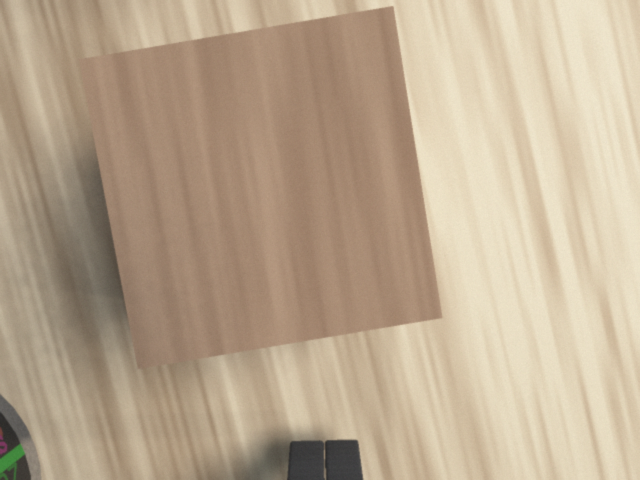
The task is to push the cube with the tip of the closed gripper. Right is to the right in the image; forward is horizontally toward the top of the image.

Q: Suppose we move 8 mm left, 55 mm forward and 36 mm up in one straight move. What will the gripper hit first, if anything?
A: The cube
